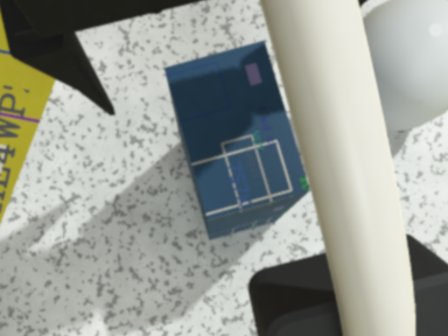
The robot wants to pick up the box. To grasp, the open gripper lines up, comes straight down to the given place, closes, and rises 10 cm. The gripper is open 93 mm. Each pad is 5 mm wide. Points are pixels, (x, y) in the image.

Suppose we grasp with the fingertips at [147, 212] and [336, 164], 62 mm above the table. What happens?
It's held firmly, and lifts cleanly.
